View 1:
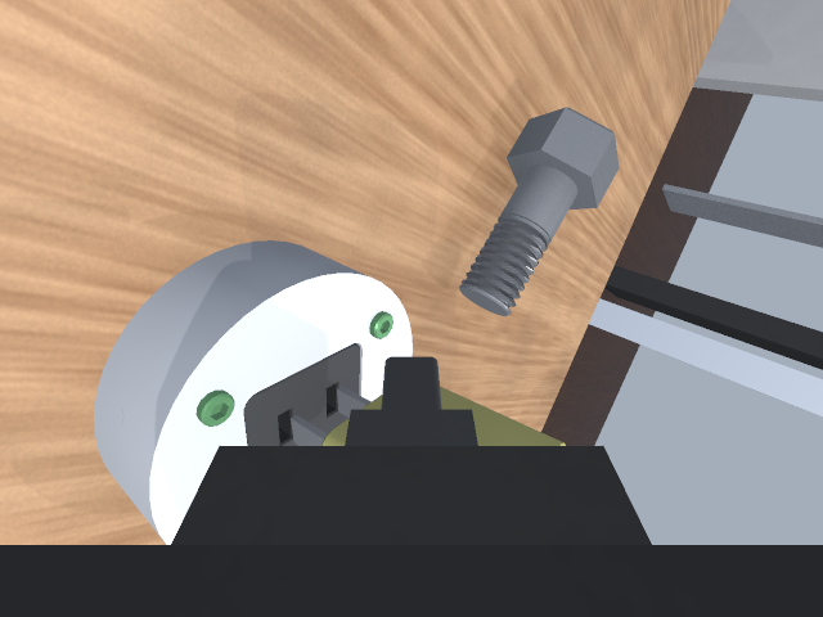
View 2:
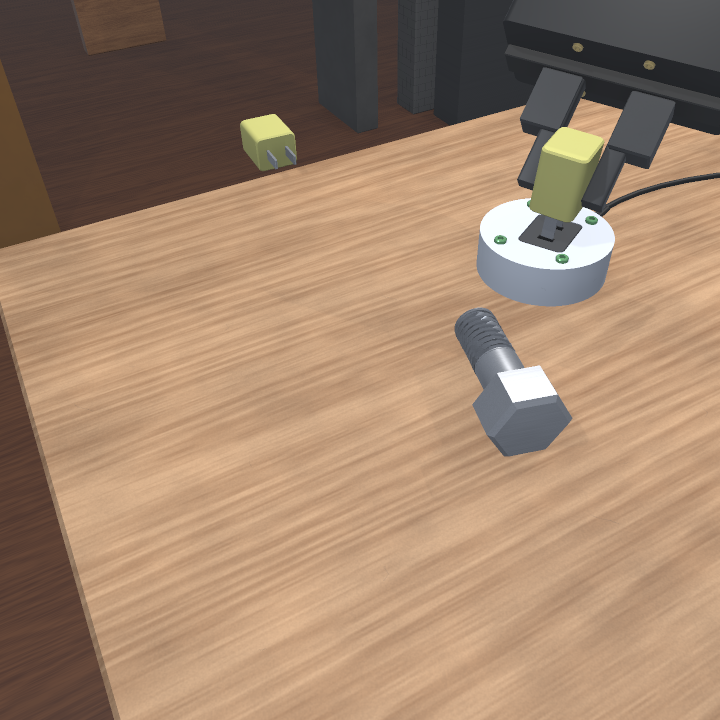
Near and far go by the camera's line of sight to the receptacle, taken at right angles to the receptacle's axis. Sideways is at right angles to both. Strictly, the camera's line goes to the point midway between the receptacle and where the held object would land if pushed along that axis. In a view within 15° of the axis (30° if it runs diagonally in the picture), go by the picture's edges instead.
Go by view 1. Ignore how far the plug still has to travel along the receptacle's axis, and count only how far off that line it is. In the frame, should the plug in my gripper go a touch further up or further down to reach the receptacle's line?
down
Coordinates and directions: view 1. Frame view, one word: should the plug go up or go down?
down
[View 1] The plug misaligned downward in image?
No
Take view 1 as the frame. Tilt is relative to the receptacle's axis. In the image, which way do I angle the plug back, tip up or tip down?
Tip up
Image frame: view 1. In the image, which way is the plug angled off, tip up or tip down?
Tip down
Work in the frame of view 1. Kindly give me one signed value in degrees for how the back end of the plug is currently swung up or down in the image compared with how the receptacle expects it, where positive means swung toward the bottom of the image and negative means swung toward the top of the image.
-4°
